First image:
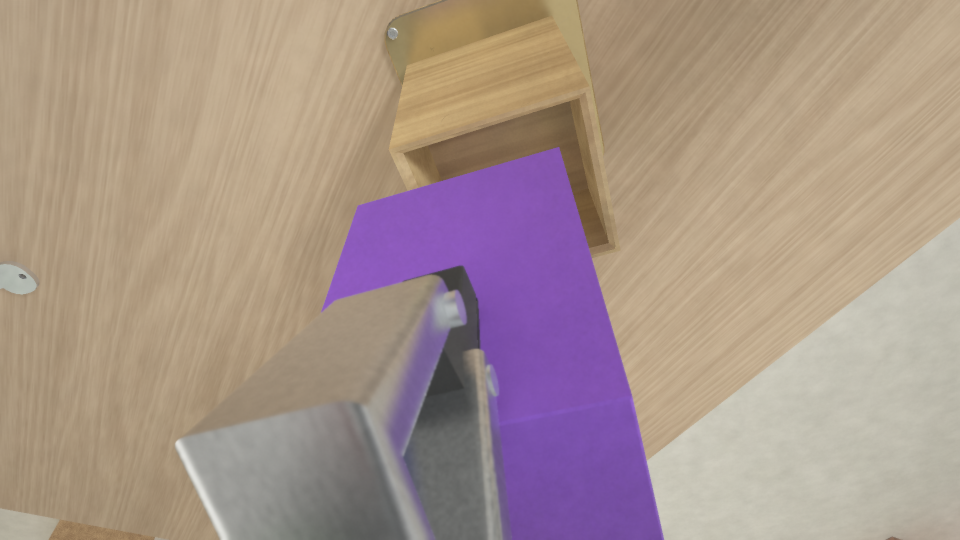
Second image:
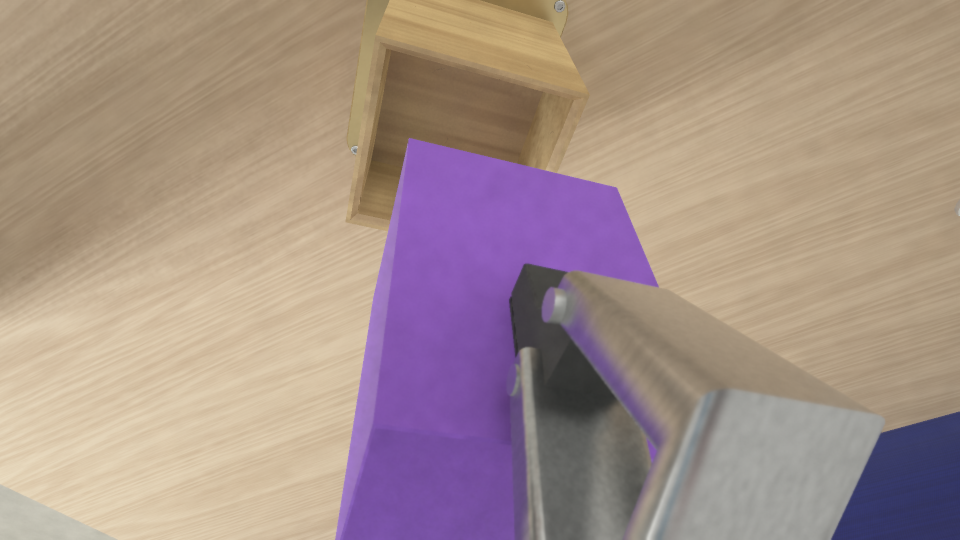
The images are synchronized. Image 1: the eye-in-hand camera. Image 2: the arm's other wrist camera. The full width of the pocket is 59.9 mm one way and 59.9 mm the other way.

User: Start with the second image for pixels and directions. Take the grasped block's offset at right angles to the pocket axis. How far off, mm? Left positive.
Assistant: -7.5 mm
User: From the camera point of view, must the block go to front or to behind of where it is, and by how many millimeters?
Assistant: To front, 8.9 mm
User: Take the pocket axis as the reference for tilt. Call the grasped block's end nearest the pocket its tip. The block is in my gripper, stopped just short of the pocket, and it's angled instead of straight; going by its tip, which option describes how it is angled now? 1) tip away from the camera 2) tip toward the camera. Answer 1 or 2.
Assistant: 2
